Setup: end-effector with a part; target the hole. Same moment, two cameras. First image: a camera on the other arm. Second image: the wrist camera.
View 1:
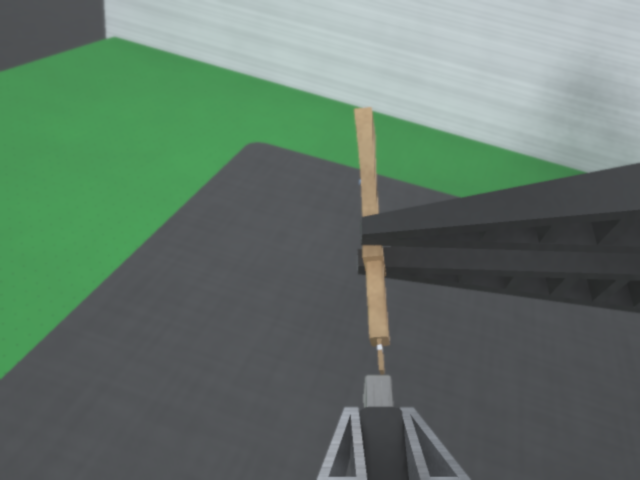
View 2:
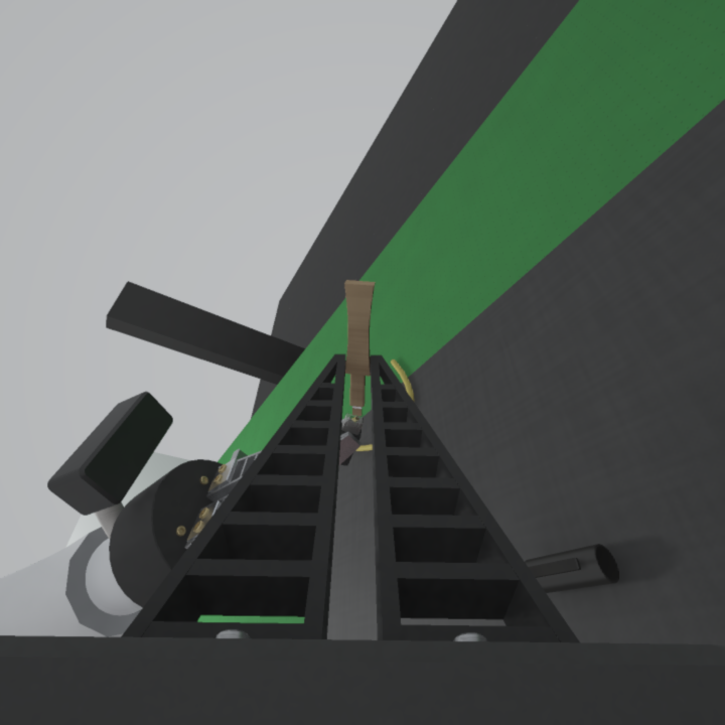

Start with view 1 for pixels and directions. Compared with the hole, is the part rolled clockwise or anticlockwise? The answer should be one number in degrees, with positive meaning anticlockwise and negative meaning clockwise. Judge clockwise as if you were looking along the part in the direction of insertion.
-9.1

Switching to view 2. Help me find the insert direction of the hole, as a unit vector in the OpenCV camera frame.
[-0.32, 0.81, 0.50]

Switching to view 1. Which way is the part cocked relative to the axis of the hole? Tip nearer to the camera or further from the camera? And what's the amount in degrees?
17.4° further

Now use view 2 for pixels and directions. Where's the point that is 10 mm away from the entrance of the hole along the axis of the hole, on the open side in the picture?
[361, 402]

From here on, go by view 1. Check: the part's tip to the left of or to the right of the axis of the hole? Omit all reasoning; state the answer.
Right

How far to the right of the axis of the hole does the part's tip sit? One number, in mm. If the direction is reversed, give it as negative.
1

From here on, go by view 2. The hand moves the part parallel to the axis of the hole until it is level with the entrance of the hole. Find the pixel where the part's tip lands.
[355, 419]

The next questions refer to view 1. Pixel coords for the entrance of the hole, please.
[376, 385]

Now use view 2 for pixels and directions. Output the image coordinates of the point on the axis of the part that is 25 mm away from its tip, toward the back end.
[358, 369]

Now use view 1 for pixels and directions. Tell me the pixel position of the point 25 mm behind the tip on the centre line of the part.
[374, 262]

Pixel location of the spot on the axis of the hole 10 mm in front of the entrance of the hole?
[373, 344]

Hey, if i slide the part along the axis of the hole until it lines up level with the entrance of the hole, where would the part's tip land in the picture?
[382, 385]

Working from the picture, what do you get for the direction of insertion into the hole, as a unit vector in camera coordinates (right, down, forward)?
[0.00, 0.72, -0.69]

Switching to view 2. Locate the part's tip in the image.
[357, 415]

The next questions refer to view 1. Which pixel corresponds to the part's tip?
[381, 372]

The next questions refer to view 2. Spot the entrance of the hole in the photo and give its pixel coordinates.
[355, 418]

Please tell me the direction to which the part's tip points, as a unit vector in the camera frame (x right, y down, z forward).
[-0.02, 0.86, 0.50]
